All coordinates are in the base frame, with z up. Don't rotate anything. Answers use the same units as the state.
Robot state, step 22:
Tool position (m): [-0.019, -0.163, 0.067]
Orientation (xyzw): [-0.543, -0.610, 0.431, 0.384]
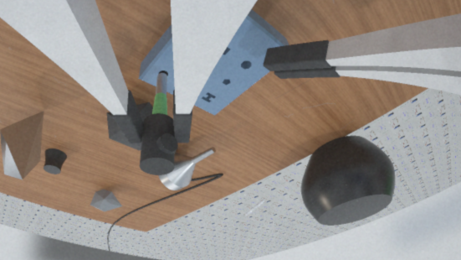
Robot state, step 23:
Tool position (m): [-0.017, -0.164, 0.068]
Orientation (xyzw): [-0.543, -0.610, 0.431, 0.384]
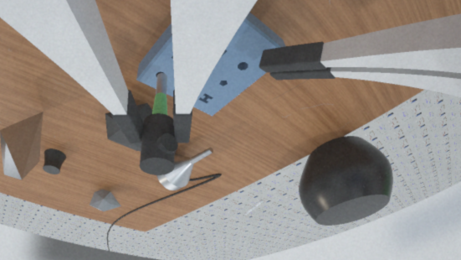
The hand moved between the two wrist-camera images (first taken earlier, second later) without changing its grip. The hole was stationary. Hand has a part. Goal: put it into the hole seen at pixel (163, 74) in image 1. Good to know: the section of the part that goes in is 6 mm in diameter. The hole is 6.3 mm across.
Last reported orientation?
[-0.543, -0.610, 0.431, 0.384]
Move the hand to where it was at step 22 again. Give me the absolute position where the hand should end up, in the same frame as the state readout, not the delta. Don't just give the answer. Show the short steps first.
Now at [-0.017, -0.164, 0.068]
Move by [-0.002, 0.001, -0.001]
x: -0.017 - 0.002 = -0.019
y: -0.164 + 0.001 = -0.163
z: 0.068 - 0.001 = 0.067
Answer: [-0.019, -0.163, 0.067]
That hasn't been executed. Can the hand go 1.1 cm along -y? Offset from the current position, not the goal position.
[0.000, -0.011, 0.000]
